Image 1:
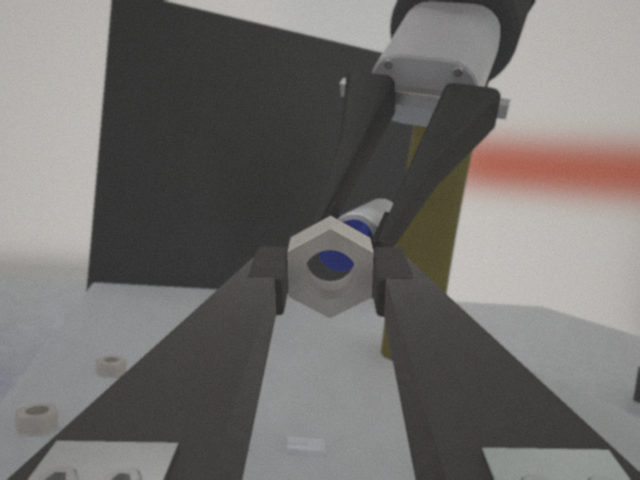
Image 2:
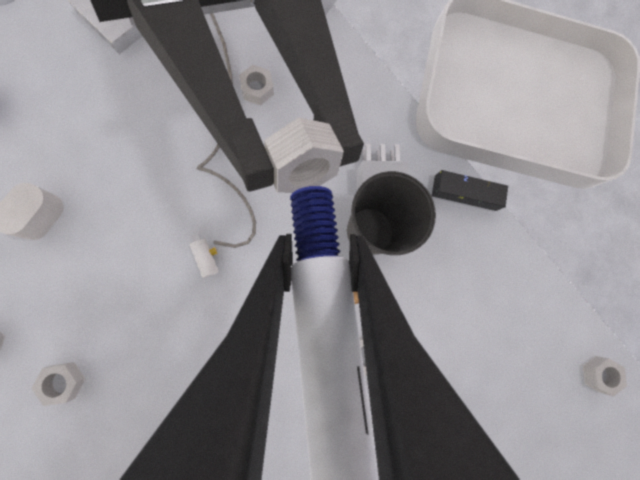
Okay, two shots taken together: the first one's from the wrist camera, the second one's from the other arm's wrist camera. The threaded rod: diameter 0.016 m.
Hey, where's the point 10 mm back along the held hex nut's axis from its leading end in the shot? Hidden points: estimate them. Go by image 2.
(299, 152)
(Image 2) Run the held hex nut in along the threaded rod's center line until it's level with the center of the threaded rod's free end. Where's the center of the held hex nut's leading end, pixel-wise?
(312, 195)
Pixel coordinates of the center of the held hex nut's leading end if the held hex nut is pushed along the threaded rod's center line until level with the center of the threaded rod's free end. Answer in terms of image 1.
(337, 253)
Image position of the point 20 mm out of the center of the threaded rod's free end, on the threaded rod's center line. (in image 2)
(305, 145)
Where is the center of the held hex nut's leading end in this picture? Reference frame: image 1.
(330, 258)
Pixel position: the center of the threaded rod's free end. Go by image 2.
(311, 194)
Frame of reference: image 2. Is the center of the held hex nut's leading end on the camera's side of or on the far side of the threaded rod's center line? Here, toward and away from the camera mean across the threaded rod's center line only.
far side
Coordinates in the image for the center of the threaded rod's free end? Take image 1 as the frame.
(338, 249)
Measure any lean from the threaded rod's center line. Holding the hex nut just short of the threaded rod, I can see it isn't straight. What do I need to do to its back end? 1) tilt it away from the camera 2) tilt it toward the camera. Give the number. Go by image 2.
2
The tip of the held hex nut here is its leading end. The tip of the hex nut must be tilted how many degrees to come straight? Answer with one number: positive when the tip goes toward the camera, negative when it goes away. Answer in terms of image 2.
-7.0°
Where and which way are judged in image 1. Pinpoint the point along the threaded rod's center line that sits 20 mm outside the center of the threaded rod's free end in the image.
(323, 261)
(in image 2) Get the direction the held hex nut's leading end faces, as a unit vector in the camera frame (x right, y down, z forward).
[0.38, 0.85, -0.36]
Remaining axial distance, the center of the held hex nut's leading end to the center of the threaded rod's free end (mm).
9.2 mm
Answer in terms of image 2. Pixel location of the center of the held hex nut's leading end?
(309, 172)
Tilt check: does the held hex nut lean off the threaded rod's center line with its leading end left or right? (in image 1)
left
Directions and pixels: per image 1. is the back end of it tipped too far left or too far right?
right
